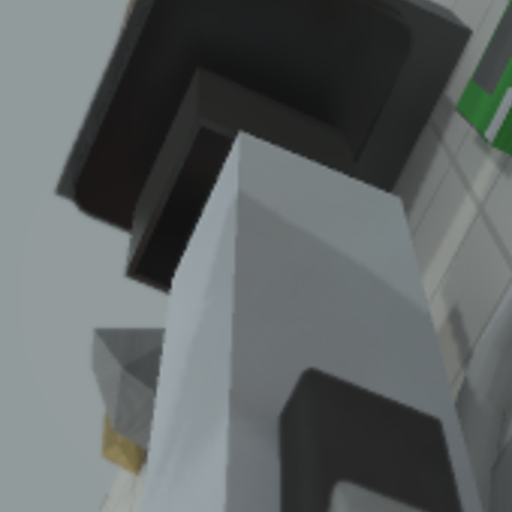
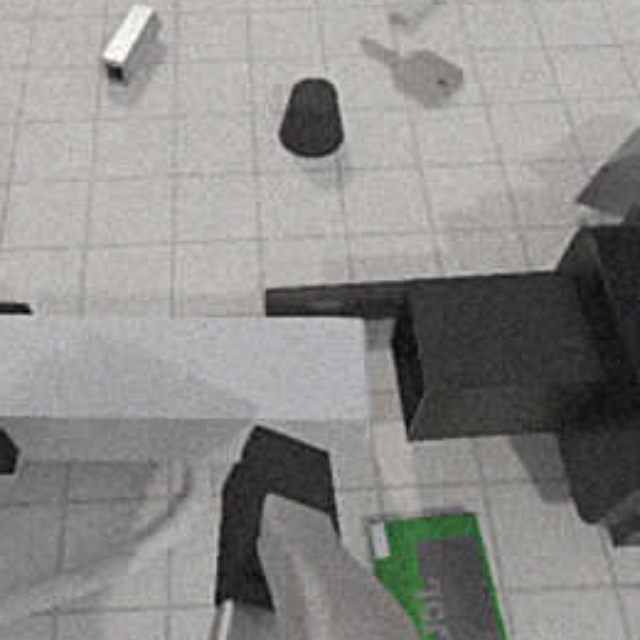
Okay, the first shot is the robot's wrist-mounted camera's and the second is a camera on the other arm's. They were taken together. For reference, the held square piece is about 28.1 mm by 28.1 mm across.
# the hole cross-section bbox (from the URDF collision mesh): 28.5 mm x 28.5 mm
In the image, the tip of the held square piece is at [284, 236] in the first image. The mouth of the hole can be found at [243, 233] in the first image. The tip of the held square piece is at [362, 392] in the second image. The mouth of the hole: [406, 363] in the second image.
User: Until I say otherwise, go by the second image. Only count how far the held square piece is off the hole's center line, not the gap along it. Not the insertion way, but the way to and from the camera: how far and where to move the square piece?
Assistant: 1.8 mm closer to the camera

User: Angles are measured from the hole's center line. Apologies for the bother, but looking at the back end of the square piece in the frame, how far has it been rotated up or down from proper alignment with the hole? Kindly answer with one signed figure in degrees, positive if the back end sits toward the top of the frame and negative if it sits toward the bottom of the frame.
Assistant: +4°

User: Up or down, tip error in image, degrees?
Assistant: Down 4°

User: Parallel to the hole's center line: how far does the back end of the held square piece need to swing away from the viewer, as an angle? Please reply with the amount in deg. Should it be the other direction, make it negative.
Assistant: -2
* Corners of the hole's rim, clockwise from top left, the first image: [201, 125], [354, 192], [283, 334], [134, 272]
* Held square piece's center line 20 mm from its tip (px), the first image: [286, 287]
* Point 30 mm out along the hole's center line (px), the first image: [248, 294]
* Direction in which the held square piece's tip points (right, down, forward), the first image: [0.00, -0.42, 0.91]
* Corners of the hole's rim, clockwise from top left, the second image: [406, 286], [426, 389], [406, 435], [390, 341]
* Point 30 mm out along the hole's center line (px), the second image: [290, 370]
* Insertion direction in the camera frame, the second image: [1.00, -0.06, 0.02]
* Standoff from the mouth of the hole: 11.6 mm
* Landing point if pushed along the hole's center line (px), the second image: [407, 390]
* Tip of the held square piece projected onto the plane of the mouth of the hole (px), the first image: [281, 215]

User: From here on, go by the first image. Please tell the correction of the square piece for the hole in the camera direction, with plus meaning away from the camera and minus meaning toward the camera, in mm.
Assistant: +2.3 mm

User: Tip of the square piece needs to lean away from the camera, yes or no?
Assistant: Yes

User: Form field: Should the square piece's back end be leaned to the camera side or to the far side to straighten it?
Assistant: The back end should be leaned 4° to the camera side.
